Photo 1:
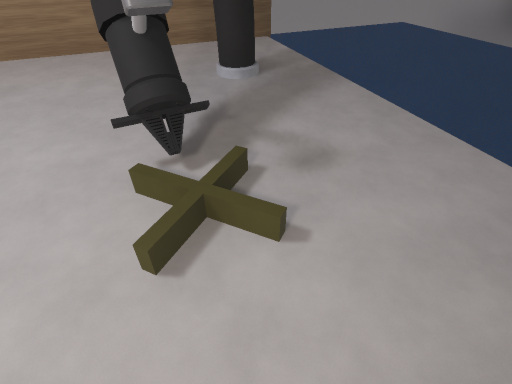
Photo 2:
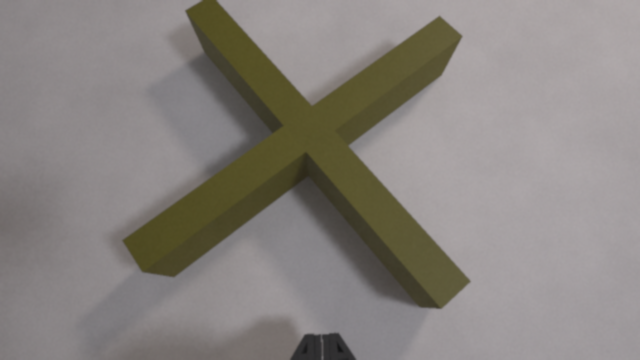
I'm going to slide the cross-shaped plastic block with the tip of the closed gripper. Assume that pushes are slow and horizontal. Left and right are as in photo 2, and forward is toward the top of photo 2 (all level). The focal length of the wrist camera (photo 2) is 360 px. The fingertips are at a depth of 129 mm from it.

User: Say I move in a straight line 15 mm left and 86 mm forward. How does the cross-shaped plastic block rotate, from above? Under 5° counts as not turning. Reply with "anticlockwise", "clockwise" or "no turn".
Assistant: clockwise

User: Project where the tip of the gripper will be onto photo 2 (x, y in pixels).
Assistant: (287, 130)

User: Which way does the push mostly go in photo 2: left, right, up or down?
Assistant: up

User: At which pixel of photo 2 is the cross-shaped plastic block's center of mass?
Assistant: (310, 143)

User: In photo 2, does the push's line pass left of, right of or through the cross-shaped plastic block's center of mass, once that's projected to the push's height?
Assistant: Left of it

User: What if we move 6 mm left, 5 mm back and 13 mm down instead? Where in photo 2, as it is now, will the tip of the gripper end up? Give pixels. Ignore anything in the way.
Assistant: (306, 357)

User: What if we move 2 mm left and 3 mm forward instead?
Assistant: (317, 337)

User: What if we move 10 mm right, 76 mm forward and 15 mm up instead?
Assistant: (346, 135)
